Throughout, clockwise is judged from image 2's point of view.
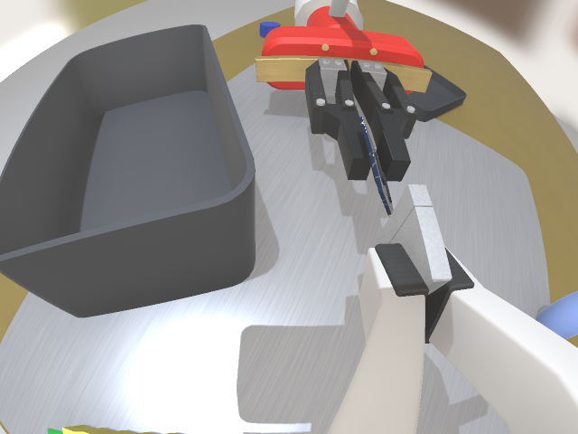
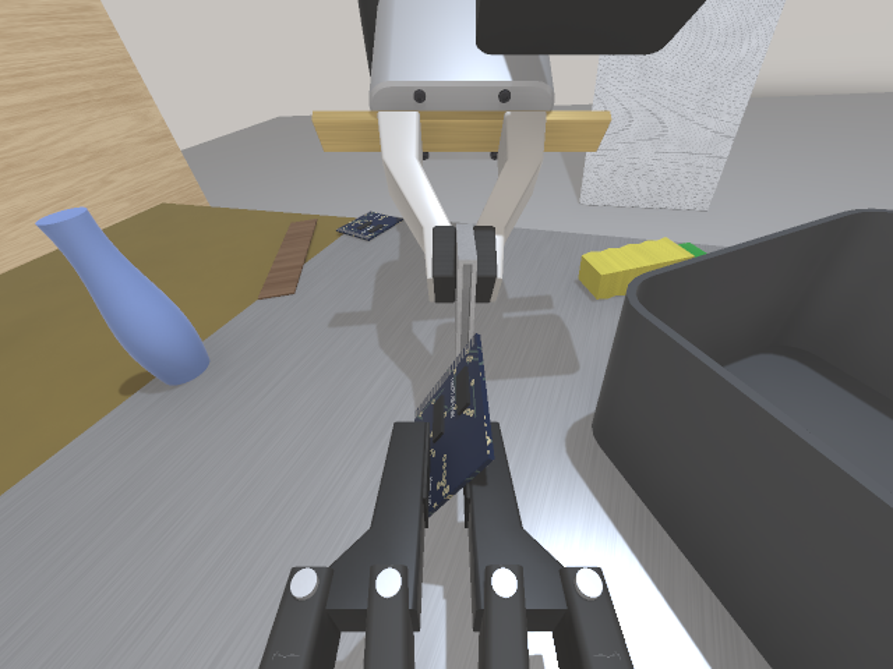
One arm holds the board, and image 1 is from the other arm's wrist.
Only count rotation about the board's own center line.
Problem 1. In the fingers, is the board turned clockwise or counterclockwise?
clockwise
